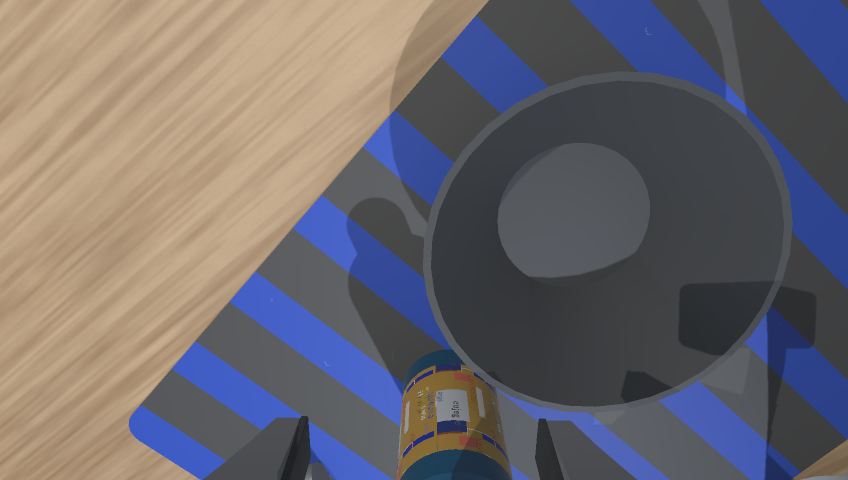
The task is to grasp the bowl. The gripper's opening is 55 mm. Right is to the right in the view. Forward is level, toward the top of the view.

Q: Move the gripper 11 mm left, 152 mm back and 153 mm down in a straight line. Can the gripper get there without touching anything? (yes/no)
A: no
